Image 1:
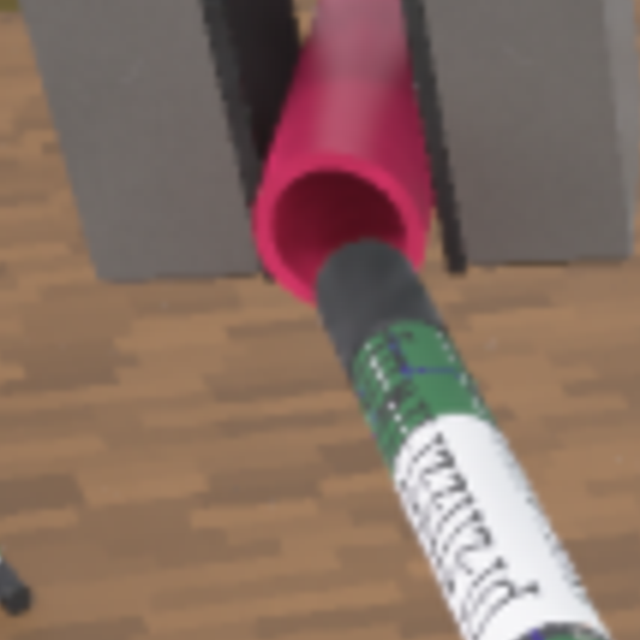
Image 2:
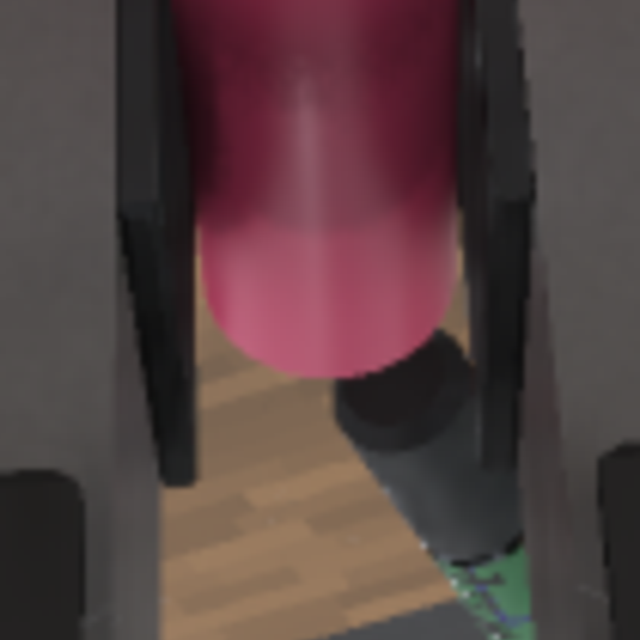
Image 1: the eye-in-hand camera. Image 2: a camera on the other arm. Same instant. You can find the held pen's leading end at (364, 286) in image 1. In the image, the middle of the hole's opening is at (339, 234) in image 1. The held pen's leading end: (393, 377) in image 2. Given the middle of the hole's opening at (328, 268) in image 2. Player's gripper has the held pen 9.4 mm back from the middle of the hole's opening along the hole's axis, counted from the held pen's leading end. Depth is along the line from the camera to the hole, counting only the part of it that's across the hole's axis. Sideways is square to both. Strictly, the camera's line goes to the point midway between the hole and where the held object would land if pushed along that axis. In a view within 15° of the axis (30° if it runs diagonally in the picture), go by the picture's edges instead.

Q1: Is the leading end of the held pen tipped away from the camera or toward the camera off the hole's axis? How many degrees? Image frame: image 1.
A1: away, 8°
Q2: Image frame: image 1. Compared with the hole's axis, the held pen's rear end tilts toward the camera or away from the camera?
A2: toward
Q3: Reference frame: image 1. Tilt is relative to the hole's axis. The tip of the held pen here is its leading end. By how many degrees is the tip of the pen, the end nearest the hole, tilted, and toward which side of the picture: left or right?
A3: 17° to the left
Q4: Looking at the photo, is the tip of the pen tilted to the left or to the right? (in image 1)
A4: To the left.
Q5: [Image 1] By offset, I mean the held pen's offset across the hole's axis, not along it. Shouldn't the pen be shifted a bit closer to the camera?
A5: No
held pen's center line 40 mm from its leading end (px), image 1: (502, 569)
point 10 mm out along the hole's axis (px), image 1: (322, 301)
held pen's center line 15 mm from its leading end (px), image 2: (484, 512)
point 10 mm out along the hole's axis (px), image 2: (334, 375)
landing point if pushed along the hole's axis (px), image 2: (392, 276)
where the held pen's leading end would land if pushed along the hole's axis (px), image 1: (379, 224)
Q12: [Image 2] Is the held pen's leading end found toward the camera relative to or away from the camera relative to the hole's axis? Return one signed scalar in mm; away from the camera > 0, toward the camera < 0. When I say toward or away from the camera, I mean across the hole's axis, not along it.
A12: -0.6
